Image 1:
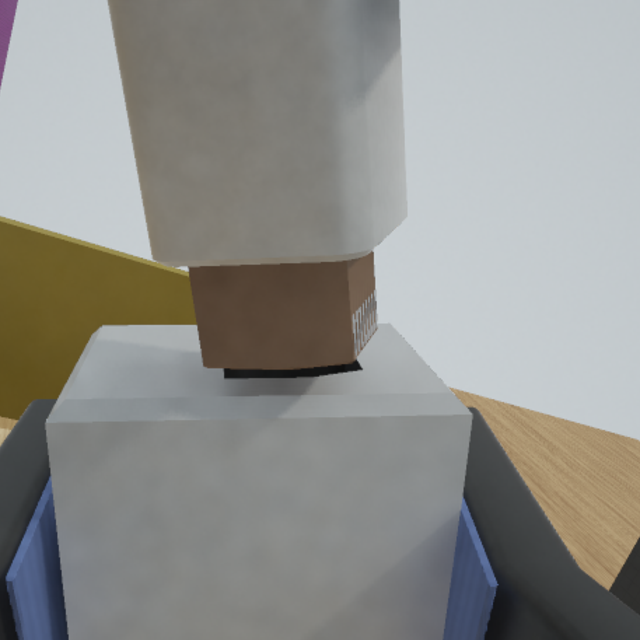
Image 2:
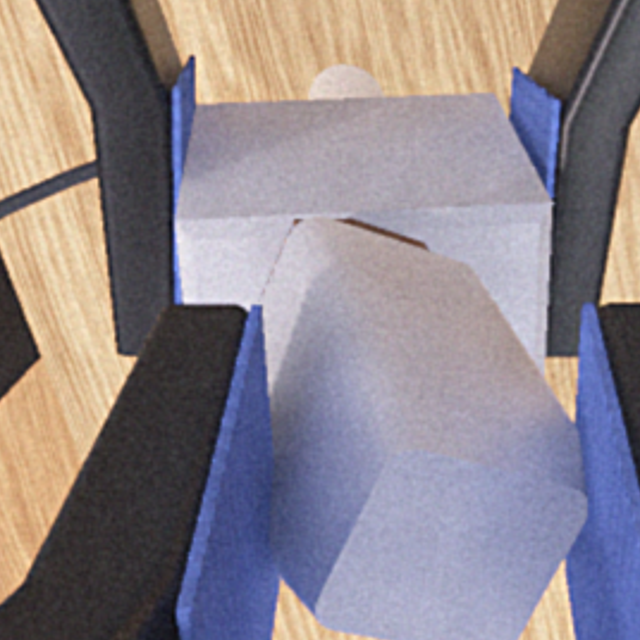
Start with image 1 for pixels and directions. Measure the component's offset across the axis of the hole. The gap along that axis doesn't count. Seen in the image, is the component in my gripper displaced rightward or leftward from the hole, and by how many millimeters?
Rightward, 0.8 mm

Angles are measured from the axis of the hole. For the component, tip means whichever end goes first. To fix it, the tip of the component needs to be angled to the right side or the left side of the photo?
It needs to be angled to the left side.

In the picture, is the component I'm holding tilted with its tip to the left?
No

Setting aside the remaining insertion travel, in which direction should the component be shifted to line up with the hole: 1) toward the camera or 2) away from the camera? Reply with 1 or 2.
2
